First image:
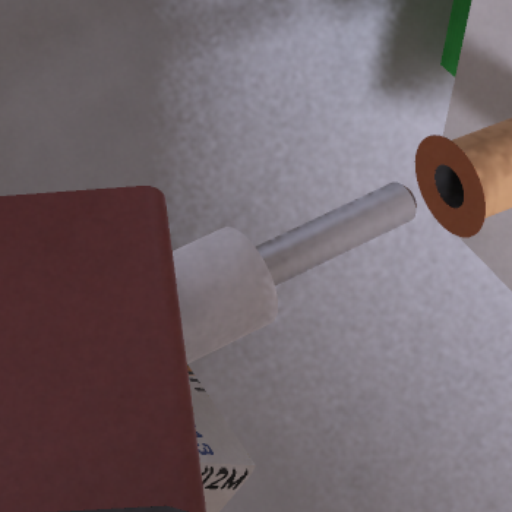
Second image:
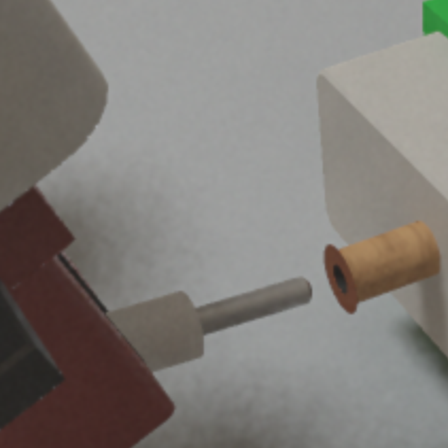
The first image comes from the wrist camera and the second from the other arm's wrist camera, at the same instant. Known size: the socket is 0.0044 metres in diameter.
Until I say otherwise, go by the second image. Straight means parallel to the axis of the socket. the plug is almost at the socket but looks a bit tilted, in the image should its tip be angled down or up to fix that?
its tip should be angled up.
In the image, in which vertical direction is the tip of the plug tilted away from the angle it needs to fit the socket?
Down
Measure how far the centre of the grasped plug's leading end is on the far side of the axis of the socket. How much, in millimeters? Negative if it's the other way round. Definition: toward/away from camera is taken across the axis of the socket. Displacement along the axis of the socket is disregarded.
0
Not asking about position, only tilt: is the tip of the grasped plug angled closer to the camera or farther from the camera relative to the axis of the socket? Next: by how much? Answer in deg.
Farther, 3.5 degrees
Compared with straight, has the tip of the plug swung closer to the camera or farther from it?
farther
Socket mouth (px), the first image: (449, 186)
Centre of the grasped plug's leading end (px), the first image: (406, 199)
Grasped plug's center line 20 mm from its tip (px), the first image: (227, 284)
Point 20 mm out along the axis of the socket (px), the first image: (265, 256)
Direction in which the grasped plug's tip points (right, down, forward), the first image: [0.89, -0.38, 0.26]
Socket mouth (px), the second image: (340, 279)
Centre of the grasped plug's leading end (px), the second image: (307, 288)
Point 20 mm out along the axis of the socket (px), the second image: (210, 326)
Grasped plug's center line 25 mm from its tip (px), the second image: (142, 338)
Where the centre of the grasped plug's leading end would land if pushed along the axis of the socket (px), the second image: (339, 277)
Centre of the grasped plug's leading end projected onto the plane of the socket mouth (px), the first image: (449, 182)
